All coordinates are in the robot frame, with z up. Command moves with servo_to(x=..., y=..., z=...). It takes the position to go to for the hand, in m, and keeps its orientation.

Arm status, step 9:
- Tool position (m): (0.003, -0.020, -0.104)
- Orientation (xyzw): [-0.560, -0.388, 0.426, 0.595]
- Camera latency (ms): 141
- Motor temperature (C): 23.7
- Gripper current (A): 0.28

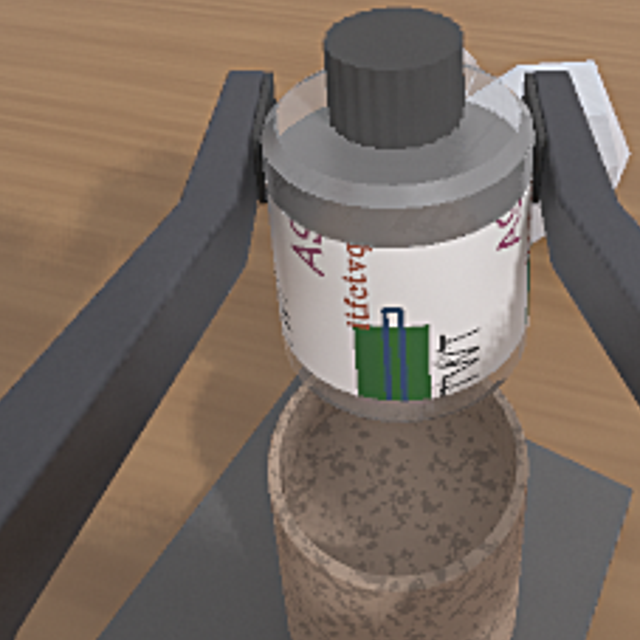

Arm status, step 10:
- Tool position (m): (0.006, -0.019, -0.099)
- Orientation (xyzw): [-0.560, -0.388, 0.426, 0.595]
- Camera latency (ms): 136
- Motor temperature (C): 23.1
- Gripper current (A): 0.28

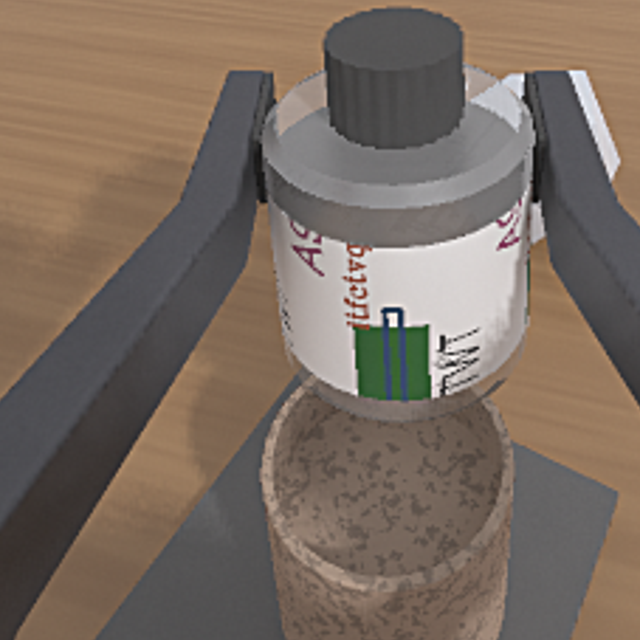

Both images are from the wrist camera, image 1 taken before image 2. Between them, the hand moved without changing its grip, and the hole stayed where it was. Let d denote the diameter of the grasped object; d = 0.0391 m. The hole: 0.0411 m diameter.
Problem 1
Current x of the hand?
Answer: 0.006 m
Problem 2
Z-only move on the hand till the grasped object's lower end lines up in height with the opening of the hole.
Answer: servo_to(x=0.006, y=-0.019, z=-0.131)
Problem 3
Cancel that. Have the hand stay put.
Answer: servo_to(x=0.006, y=-0.019, z=-0.099)
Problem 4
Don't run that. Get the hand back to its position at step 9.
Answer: servo_to(x=0.003, y=-0.020, z=-0.104)
